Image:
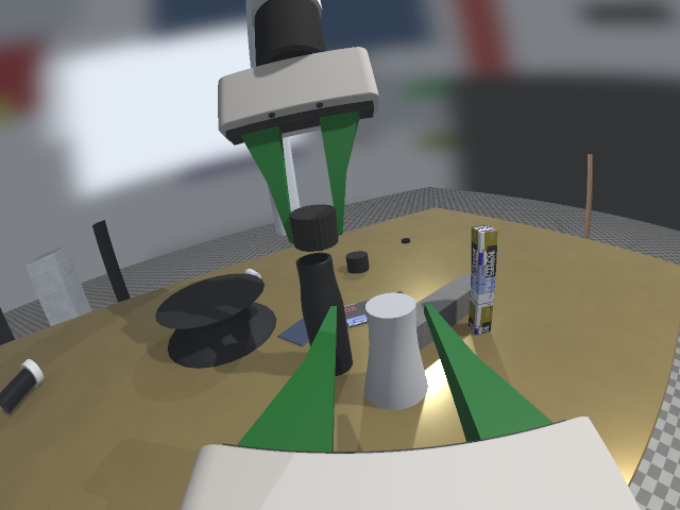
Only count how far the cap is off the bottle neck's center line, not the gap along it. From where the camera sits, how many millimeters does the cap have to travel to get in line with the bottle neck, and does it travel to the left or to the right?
3.8 mm, to the left

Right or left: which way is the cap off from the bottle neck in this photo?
It's off to the right.

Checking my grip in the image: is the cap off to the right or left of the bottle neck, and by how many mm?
Right, 3.8 mm

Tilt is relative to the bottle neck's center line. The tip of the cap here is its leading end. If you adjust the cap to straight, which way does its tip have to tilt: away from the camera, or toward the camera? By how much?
Toward the camera, 7.4 degrees

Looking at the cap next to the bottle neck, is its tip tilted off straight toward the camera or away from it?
Its tip is tilted off away from the camera.
